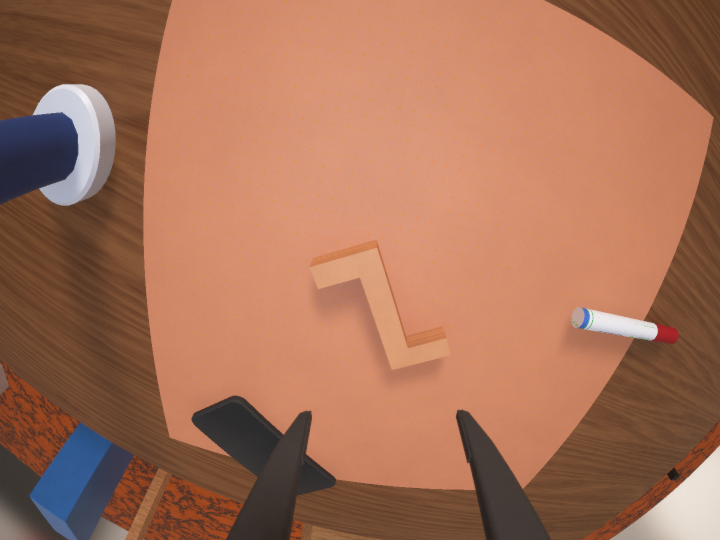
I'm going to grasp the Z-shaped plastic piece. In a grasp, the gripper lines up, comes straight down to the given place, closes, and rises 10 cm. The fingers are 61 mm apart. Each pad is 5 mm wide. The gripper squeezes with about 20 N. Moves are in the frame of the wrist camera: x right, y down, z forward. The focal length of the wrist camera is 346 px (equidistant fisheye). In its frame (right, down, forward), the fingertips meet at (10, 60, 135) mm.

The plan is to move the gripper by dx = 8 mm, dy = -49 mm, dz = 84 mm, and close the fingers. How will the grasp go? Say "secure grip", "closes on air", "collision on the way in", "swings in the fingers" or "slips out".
secure grip

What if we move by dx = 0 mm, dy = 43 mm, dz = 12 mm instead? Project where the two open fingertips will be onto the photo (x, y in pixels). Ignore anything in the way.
(318, 479) and (442, 478)

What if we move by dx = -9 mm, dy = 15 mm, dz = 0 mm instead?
(292, 443) and (433, 445)
